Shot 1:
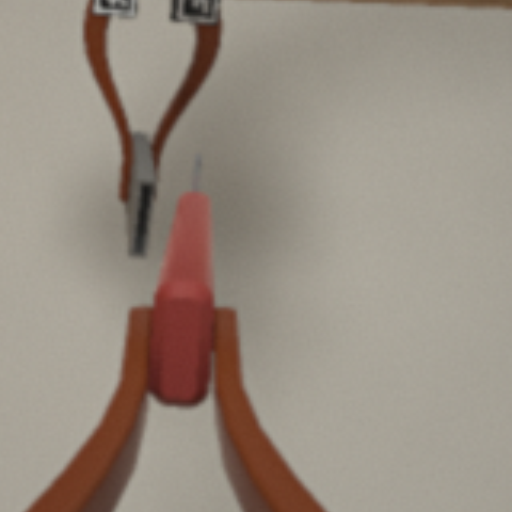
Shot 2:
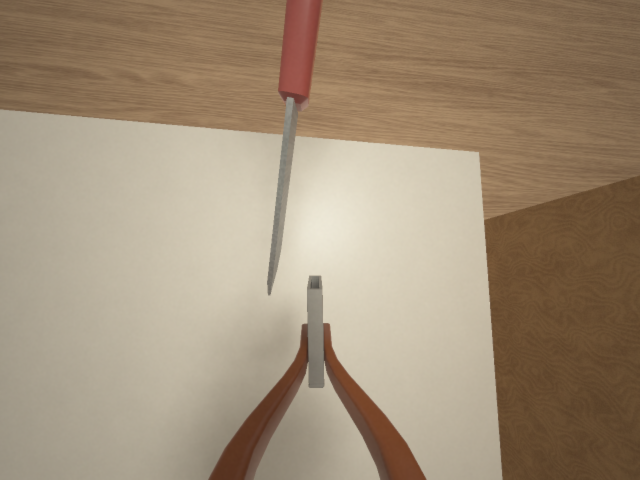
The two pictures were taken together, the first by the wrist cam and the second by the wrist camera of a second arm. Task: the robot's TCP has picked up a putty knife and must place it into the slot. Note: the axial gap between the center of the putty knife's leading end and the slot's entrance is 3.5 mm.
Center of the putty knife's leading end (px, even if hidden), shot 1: (197, 189)
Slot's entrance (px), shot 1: (142, 219)
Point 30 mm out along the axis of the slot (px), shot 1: (148, 268)
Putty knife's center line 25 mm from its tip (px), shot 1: (196, 200)
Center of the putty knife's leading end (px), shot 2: (272, 281)
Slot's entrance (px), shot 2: (314, 281)
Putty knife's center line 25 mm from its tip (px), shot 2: (279, 225)
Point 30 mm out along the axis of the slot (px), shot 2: (313, 220)
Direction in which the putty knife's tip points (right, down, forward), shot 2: [-0.17, 0.92, 0.35]
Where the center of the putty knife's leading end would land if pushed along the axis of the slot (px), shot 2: (273, 289)
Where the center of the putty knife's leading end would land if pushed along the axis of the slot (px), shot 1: (195, 184)
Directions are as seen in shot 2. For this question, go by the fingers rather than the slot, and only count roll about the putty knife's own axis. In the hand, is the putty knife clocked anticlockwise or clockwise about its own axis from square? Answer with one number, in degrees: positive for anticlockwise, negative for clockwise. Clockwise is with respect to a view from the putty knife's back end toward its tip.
-3
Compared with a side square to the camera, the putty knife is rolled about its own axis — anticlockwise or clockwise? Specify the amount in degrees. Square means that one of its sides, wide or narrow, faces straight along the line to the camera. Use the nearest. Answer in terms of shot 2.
5° clockwise
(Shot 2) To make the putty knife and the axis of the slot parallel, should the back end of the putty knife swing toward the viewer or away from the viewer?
Away
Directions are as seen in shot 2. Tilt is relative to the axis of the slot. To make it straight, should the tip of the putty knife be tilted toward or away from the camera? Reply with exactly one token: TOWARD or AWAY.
TOWARD
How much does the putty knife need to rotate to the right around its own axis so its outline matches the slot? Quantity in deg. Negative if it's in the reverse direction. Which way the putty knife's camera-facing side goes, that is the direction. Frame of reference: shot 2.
-3
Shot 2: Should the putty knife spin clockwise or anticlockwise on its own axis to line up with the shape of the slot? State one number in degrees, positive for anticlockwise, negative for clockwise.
-3
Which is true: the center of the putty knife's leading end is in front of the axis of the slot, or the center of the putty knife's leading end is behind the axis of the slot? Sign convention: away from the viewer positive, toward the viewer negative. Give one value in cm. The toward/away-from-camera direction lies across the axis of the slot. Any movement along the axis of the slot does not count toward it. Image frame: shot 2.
-1.3
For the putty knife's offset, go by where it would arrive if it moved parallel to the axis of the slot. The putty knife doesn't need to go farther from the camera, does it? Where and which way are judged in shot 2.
Yes, it does.
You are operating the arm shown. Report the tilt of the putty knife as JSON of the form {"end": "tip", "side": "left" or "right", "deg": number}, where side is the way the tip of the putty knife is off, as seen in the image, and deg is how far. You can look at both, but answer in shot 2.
{"end": "tip", "side": "left", "deg": 9}
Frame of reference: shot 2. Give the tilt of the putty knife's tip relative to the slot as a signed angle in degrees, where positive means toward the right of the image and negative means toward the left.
-9°
